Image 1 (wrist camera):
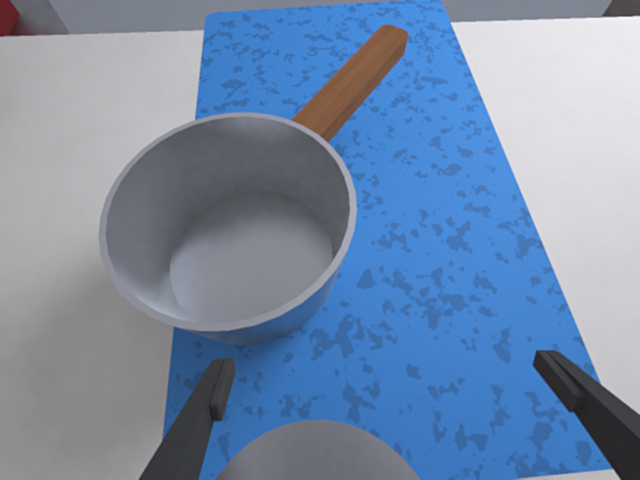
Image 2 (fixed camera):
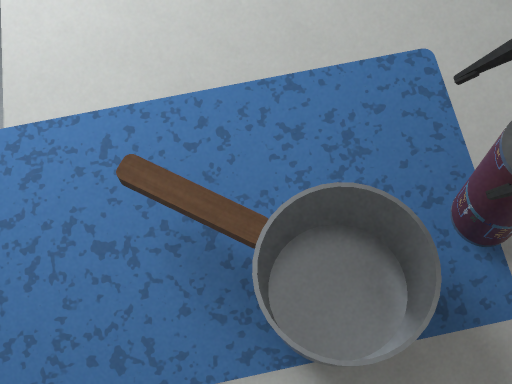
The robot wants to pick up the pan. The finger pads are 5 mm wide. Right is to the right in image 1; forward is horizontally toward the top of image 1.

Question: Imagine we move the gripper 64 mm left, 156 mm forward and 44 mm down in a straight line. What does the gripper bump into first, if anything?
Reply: Nothing
